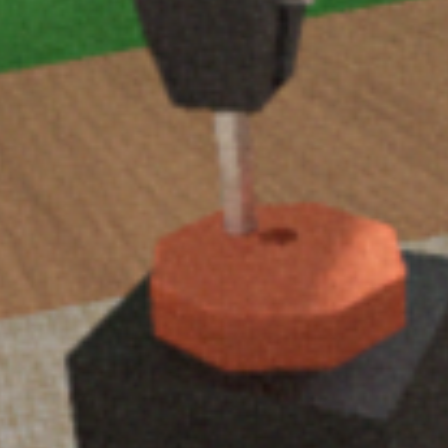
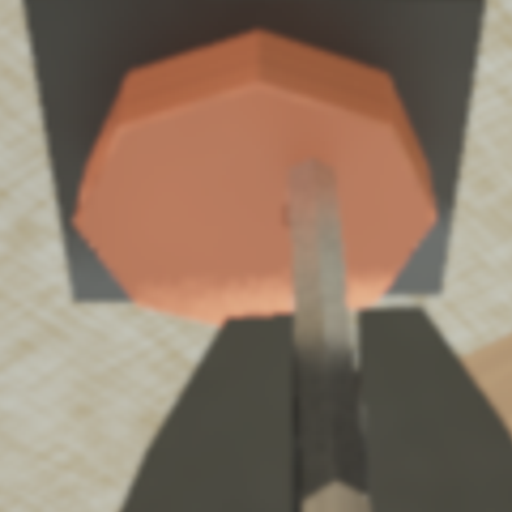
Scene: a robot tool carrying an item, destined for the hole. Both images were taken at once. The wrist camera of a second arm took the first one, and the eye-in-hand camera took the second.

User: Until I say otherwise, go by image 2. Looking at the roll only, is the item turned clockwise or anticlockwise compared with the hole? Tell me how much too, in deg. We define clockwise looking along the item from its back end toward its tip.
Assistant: Hard to tell from this view: probably between 23° clockwise and 5° anticlockwise. A closer look or another angle would help.
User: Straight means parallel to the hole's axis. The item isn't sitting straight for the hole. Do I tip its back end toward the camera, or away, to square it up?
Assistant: Away
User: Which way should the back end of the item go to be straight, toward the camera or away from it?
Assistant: Away from the camera, by 2°.
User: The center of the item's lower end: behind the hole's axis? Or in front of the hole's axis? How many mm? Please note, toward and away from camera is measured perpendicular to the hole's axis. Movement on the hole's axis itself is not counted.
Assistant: 5.5 mm in front
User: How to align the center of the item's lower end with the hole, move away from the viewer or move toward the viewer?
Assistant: Away
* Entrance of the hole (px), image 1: x=278, y=235
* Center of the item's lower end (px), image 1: x=241, y=229
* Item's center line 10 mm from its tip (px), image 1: x=235, y=163
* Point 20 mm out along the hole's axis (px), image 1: x=271, y=100
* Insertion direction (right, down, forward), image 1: [0.10, 0.92, 0.37]
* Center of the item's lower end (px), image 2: x=311, y=175
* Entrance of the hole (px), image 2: x=310, y=214
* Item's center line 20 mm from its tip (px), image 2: x=323, y=351
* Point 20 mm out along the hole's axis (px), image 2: x=314, y=396
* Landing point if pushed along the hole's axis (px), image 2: x=311, y=174
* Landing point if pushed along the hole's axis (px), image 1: x=241, y=231
